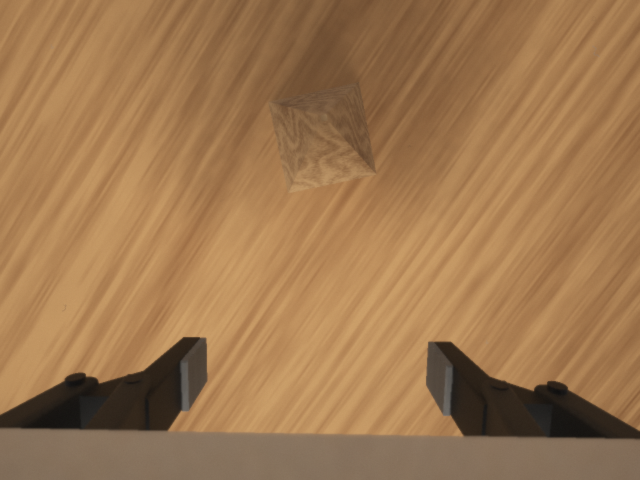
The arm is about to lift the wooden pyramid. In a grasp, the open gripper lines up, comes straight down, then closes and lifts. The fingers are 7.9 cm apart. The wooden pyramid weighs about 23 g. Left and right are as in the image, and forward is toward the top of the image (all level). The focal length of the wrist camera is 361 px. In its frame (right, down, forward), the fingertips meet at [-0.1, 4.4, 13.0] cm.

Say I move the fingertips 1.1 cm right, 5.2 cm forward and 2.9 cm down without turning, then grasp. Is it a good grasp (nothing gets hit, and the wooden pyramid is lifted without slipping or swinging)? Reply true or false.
false

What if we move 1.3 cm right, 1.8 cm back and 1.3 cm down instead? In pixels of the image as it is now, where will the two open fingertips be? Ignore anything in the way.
[250, 386] and [446, 390]

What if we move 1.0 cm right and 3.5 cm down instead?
[252, 325] and [425, 328]

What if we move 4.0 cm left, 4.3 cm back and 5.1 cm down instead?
[163, 395] and [317, 397]

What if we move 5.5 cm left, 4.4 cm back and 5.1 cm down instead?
[134, 398] and [287, 400]
